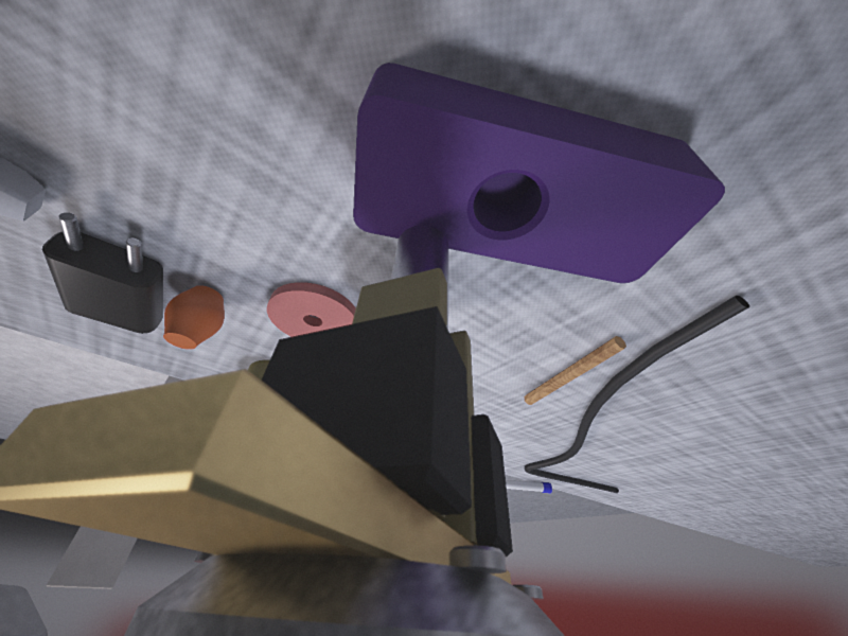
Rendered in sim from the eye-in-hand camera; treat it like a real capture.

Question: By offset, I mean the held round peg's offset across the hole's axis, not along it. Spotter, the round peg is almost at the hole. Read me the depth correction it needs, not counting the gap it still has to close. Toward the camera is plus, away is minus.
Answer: +10 mm
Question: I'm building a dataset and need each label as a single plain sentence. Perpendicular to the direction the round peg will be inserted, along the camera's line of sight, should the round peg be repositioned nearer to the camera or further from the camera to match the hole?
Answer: It should be repositioned nearer to the camera.
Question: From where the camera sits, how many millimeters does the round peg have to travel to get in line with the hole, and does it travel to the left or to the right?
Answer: 23 mm, to the right
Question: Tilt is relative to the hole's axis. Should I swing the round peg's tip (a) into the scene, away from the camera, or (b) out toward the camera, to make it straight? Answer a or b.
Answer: b
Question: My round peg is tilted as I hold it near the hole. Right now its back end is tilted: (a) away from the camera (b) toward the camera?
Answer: b
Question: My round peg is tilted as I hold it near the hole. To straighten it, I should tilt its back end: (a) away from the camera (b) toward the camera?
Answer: a
